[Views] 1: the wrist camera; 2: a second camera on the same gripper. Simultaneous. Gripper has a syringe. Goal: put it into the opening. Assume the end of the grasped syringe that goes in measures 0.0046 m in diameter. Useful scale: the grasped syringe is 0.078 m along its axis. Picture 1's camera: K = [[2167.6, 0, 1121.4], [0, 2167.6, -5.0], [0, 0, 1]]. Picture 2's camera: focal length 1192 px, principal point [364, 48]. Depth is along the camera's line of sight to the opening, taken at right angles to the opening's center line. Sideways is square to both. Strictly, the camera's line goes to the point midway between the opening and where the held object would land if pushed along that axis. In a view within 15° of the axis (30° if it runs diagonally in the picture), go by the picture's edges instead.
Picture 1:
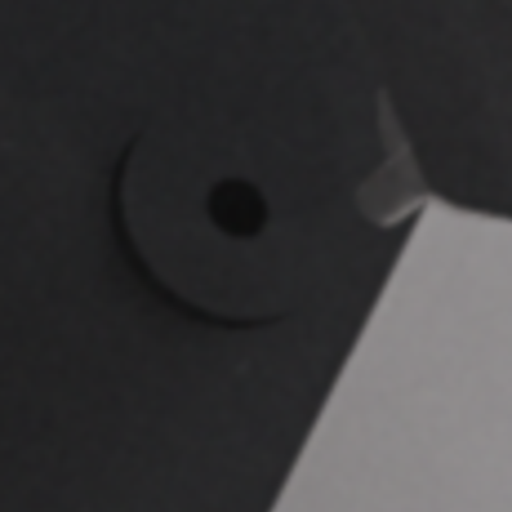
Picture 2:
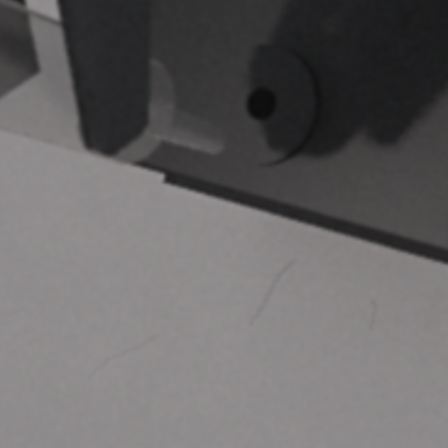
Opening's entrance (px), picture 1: [237, 208]
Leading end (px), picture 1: [381, 201]
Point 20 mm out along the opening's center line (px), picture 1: [383, 106]
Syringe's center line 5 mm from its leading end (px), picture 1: [407, 180]
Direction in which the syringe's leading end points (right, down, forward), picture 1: [-0.62, 0.37, 0.69]
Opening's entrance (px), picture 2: [261, 103]
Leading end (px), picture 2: [216, 140]
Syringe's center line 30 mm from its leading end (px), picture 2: [61, 85]
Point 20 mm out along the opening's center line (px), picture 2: [188, 89]
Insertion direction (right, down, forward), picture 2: [0.40, 0.14, 0.90]
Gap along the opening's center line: 10.5 mm
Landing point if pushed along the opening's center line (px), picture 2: [253, 144]
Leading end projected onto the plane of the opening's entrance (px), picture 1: [306, 250]
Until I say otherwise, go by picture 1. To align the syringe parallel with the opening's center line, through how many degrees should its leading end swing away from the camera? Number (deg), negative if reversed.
-11.3
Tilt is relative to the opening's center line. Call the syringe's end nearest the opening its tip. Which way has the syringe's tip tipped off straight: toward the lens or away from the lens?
Away from the lens, by 11.3°.
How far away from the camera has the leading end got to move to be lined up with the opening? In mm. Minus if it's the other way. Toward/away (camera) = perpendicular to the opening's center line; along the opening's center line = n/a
-2.6
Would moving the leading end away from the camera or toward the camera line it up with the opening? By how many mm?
Toward, 2.6 mm
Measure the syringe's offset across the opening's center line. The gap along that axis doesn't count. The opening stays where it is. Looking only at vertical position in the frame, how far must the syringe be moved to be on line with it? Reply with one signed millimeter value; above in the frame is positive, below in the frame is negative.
+5.6 mm
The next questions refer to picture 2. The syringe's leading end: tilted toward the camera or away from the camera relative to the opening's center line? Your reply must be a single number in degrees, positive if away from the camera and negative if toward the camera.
-8.9
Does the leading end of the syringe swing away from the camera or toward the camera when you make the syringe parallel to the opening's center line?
Away
